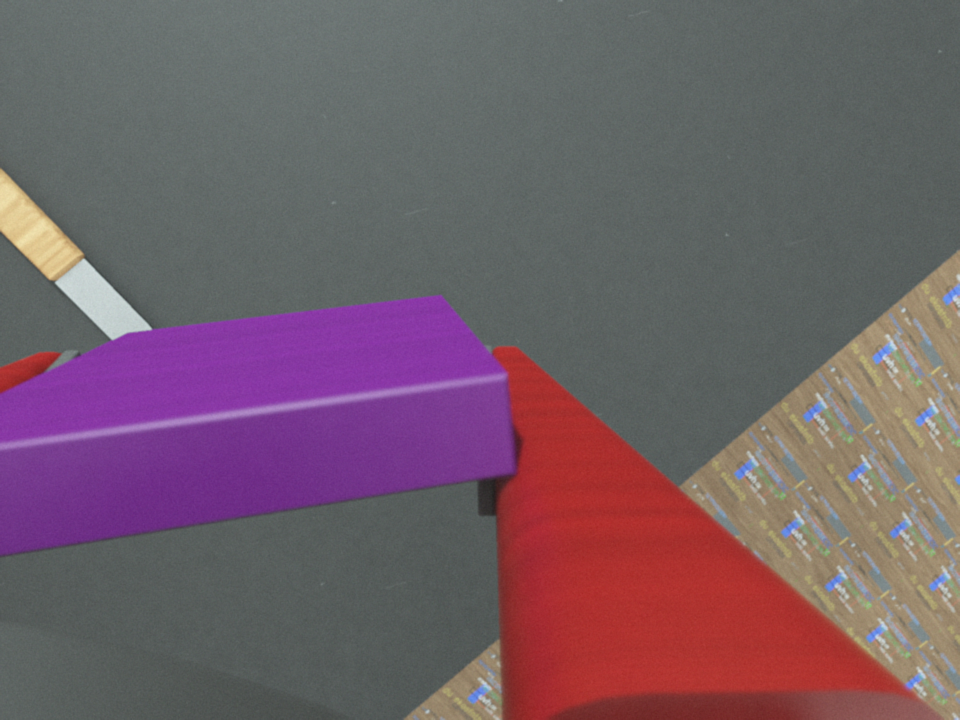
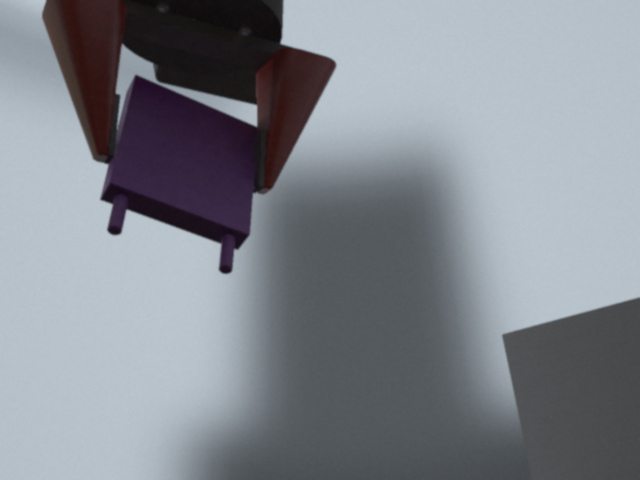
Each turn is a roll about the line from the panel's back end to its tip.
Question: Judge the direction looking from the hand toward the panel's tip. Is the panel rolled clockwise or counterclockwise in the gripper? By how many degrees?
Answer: Counterclockwise, 5°

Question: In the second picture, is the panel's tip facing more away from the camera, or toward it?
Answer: Toward
